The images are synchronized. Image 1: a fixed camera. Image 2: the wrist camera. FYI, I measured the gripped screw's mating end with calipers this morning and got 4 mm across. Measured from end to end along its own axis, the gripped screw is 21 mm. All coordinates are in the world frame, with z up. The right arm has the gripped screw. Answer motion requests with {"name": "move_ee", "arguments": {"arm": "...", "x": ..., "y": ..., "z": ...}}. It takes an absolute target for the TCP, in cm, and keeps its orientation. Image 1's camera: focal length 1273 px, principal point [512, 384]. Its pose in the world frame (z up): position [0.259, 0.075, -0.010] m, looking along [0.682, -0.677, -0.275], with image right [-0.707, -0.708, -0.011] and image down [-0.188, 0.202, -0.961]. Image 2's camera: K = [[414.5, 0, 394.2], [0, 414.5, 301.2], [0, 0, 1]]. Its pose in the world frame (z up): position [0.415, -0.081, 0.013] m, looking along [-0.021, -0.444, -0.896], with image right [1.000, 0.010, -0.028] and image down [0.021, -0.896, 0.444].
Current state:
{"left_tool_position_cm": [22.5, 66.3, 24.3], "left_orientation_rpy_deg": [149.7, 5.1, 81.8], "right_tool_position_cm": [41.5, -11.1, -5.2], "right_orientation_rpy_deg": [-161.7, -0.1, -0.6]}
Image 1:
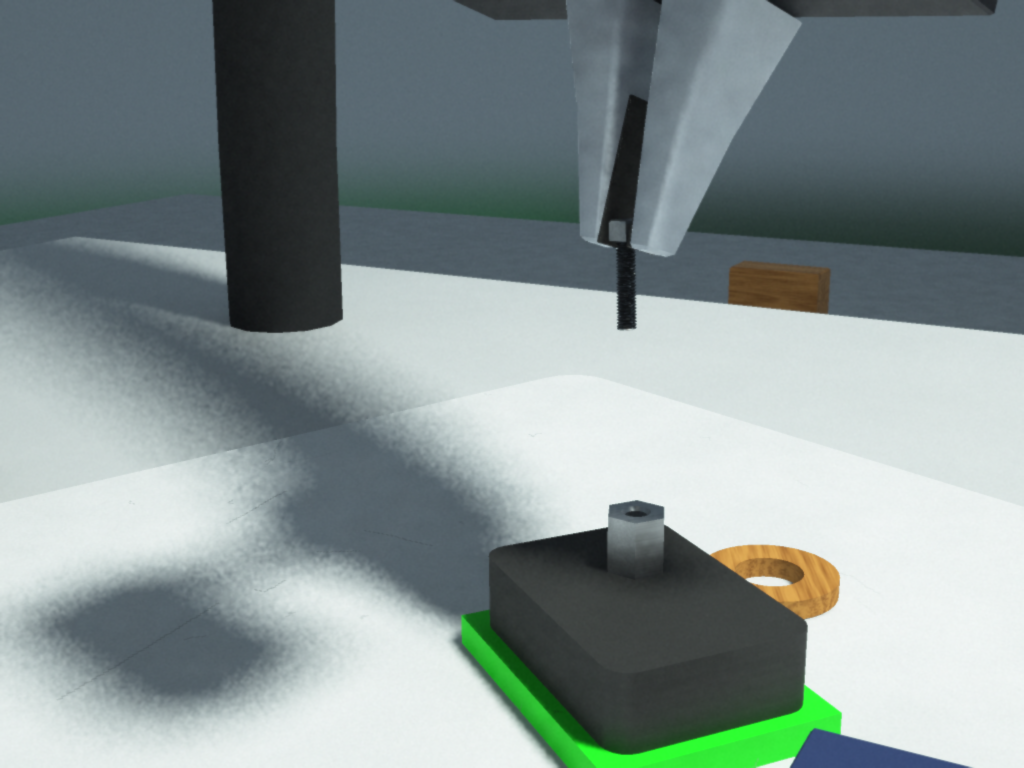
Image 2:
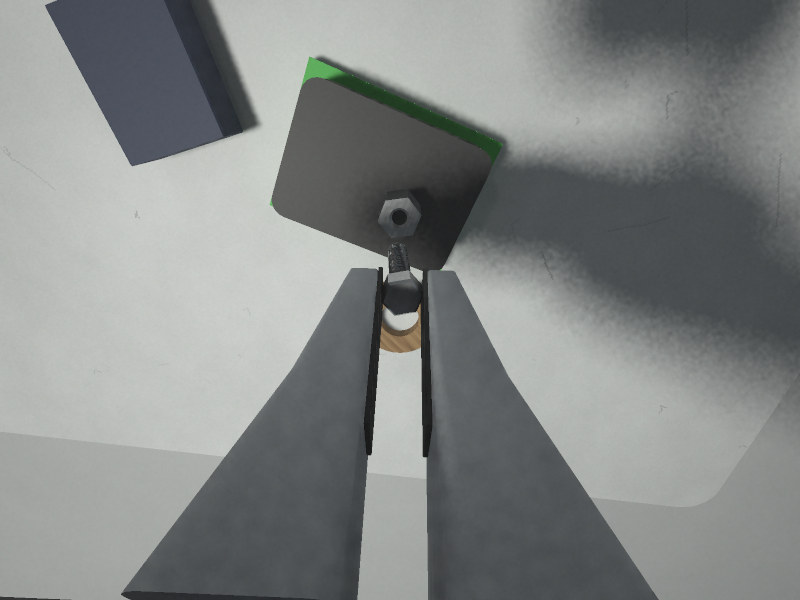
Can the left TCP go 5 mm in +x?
{"name": "move_ee", "arguments": {"arm": "left", "x": 23.0, "y": 66.3, "z": 24.3}}
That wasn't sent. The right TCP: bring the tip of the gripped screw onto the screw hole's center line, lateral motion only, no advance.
{"name": "move_ee", "arguments": {"arm": "right", "x": 41.5, "y": -11.5, "z": -5.2}}
